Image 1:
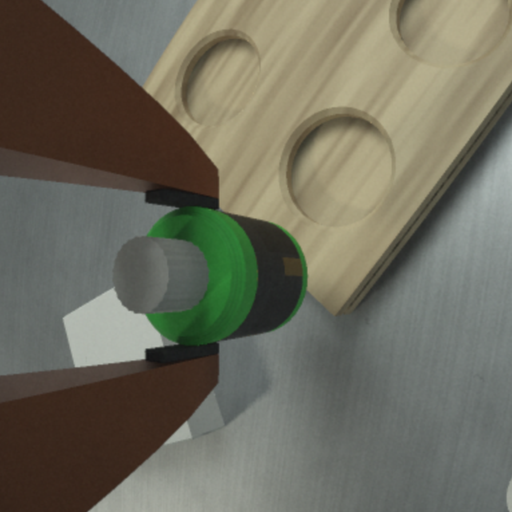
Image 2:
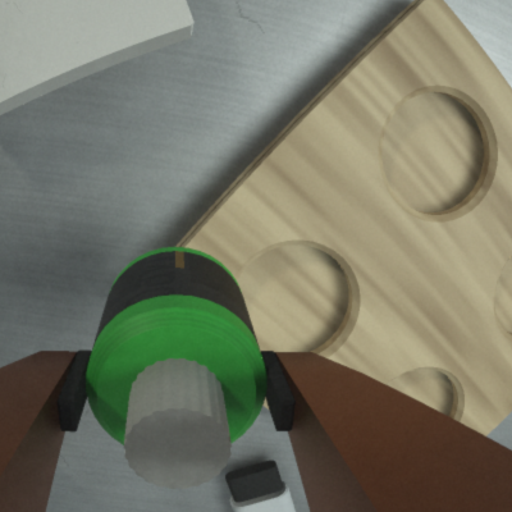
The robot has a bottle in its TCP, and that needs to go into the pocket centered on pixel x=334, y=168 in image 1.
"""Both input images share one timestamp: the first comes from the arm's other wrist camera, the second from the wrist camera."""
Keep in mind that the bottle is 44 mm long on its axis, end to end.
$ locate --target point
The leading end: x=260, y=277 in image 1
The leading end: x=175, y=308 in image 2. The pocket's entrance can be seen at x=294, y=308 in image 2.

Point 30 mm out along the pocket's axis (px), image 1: x=281, y=144
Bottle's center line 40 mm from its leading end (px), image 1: x=153, y=275
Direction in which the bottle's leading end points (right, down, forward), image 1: [0.41, 0.01, 0.91]
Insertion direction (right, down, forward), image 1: [0.46, 0.00, 0.89]
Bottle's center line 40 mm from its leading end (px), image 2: x=177, y=432
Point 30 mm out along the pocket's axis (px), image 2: x=324, y=360
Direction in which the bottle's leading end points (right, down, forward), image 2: [-0.10, -0.46, 0.88]
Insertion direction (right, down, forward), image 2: [-0.10, -0.41, 0.91]
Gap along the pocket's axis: 24.6 mm
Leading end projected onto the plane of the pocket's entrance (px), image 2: x=175, y=273
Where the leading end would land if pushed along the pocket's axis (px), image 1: x=306, y=277

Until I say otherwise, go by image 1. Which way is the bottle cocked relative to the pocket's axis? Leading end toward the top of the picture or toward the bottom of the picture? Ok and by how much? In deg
Down, 1.0 degrees

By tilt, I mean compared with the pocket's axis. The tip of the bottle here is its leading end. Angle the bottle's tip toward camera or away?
toward

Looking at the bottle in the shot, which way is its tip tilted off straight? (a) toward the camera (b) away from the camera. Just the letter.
b

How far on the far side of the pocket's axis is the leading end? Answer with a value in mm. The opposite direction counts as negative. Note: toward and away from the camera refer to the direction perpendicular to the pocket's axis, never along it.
+1.4
